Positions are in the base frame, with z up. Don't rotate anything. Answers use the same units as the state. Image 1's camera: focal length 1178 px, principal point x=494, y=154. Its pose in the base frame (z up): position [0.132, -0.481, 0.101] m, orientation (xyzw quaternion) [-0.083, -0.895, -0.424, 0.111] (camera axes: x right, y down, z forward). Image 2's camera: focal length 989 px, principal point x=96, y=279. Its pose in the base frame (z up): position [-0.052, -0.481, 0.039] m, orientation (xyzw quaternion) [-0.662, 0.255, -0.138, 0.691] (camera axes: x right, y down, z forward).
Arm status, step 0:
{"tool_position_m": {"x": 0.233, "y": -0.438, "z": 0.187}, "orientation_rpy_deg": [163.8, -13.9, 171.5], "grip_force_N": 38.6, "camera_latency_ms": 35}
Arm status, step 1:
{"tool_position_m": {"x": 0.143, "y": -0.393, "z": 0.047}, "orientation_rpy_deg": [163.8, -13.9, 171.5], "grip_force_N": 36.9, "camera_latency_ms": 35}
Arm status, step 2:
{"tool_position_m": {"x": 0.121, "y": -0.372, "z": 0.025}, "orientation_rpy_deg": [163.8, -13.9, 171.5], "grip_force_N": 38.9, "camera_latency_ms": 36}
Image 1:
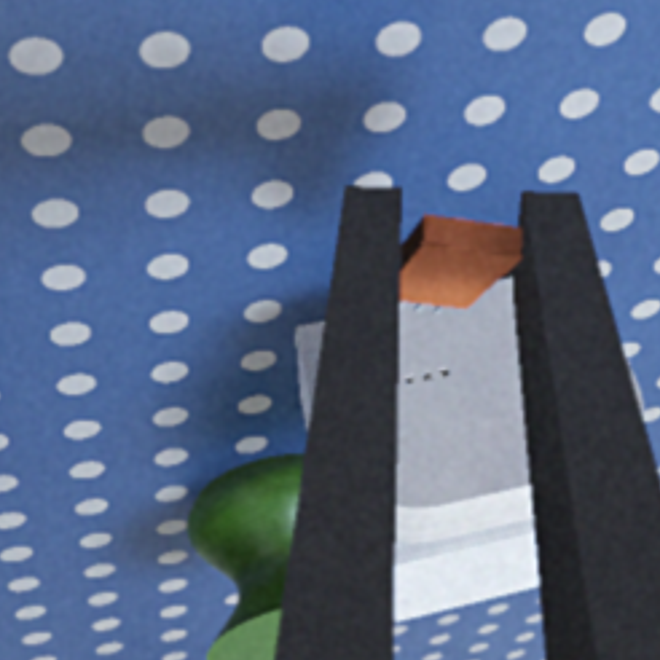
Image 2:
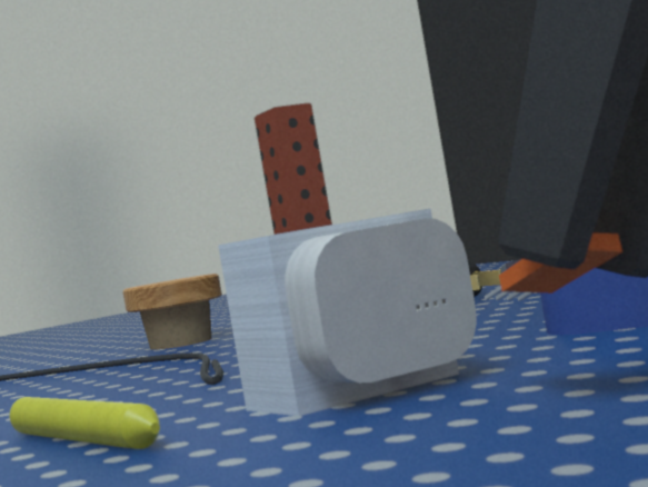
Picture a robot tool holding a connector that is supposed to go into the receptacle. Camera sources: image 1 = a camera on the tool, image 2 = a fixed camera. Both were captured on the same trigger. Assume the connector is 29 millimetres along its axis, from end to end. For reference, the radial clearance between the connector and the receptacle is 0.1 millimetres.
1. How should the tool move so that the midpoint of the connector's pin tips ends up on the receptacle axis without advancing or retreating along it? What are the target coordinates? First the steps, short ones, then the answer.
Now at {"x": 0.121, "y": -0.372, "z": 0.025}
Move by {"x": -0.002, "y": 0.000, "z": 0.000}
x: 0.121 - 0.002 = 0.119
y: -0.372 + 0.000 = -0.372
z: 0.025 + 0.000 = 0.025
=> {"x": 0.119, "y": -0.372, "z": 0.025}

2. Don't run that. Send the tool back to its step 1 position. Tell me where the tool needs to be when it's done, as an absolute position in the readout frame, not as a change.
{"x": 0.143, "y": -0.393, "z": 0.047}
